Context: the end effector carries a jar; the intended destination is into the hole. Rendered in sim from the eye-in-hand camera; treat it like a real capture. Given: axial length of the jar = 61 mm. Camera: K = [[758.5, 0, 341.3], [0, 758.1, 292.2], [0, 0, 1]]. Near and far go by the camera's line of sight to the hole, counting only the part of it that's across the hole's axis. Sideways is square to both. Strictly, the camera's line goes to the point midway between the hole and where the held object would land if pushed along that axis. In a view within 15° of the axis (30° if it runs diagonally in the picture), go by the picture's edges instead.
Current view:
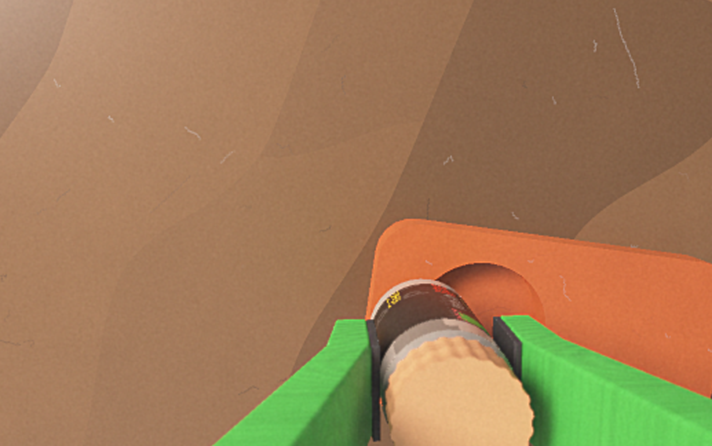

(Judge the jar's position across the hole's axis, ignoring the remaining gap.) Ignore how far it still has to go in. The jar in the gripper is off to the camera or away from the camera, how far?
To the camera, 11.4 mm.

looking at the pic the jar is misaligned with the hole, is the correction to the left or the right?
to the right

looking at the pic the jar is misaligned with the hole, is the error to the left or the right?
to the left
